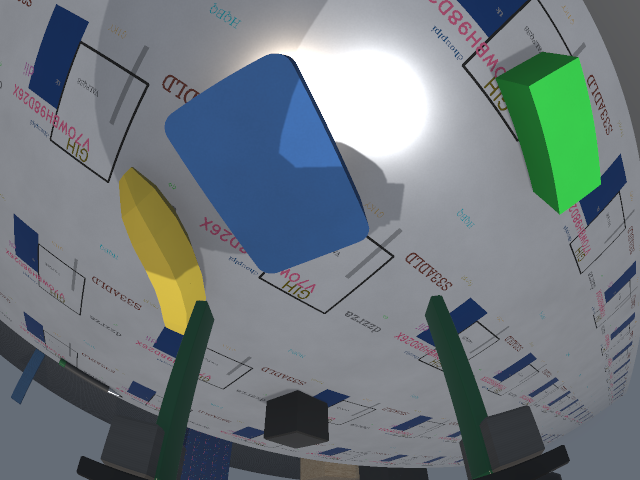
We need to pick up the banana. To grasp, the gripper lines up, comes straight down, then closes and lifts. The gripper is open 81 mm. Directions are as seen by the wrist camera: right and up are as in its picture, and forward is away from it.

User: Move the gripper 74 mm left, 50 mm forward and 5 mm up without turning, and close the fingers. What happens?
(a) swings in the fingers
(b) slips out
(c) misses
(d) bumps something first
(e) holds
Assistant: e

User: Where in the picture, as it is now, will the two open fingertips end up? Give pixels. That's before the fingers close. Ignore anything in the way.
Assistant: (131, 273) and (257, 275)

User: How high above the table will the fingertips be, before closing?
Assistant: 9 mm
